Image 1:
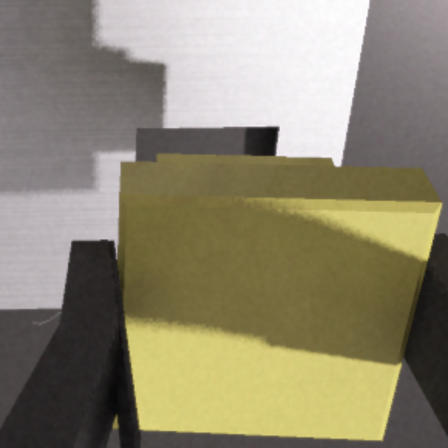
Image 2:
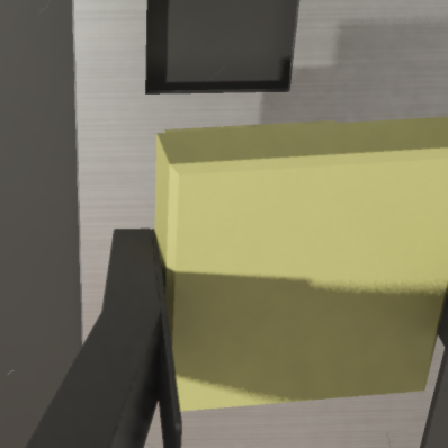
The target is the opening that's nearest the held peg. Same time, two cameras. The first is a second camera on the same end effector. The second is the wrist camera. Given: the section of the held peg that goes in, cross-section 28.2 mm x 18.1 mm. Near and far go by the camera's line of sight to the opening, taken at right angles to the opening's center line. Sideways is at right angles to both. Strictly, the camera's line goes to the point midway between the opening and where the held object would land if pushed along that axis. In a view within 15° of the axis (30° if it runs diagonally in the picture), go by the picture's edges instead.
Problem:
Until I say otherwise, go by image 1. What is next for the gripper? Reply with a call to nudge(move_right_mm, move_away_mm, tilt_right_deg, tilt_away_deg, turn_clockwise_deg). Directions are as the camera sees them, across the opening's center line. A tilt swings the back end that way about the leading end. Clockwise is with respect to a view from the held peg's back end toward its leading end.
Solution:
nudge(-3.5, 9.6, 5, 2, 0)
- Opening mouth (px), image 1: [204, 169]
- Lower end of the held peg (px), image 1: [238, 204]
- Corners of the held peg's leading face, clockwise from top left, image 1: [156, 153], [331, 157], [315, 252], [151, 247]
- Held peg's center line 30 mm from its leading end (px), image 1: [256, 305]
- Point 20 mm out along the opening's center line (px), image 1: [220, 215]
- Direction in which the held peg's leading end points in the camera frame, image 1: [0.08, -0.55, 0.83]
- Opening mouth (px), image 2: [220, 47]
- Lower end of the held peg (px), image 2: [245, 175]
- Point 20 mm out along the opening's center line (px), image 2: [235, 84]
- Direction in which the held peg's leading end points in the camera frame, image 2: [-0.11, -0.53, 0.84]
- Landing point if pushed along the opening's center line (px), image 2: [219, 96]
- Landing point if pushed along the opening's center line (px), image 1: [206, 123]
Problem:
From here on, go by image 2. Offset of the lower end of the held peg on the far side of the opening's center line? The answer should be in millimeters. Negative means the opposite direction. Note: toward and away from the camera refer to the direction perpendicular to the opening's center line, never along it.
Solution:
9.6
